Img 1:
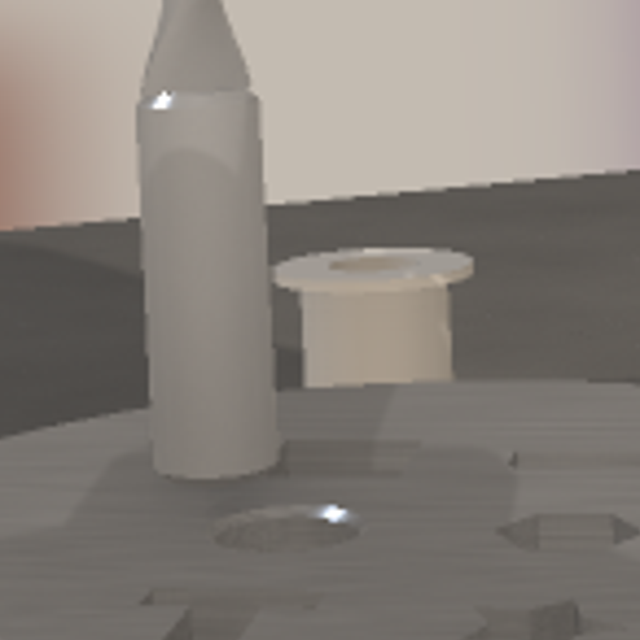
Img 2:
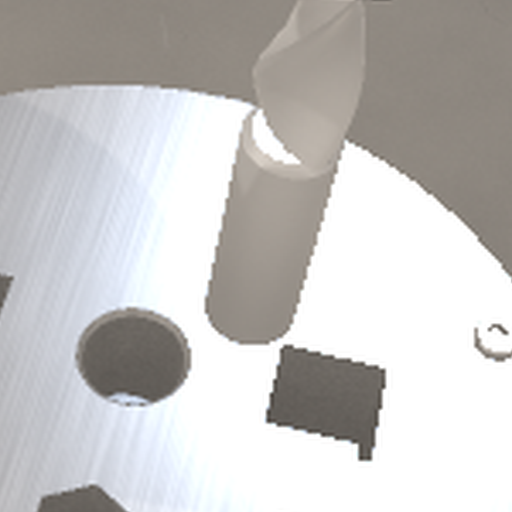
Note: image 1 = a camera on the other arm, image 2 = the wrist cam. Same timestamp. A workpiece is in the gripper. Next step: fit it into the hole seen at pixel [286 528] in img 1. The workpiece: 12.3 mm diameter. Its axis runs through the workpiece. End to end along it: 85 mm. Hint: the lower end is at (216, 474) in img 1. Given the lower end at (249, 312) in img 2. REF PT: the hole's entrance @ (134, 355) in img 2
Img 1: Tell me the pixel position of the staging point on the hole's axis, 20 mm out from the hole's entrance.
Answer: (275, 310)
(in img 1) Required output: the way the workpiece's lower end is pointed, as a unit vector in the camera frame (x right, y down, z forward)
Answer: [0.05, 1.00, -0.02]
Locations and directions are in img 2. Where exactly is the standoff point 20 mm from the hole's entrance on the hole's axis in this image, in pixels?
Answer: (147, 267)
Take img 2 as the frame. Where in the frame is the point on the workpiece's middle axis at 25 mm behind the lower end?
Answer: (277, 199)
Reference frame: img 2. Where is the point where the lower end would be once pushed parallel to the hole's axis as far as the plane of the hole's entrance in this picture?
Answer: (247, 318)
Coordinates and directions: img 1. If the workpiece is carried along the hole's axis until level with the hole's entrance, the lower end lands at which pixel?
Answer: (217, 489)
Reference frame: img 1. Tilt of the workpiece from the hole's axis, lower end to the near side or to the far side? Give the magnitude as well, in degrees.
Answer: 0 degrees
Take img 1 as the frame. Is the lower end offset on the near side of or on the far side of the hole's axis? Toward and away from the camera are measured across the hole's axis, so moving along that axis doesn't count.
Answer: far side
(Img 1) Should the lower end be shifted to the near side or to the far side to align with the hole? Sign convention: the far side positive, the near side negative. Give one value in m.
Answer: -0.015
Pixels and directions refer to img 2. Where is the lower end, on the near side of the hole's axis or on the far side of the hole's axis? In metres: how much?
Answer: far side, 0.009 m
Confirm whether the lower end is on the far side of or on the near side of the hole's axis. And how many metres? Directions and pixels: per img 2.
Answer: far side, 0.009 m
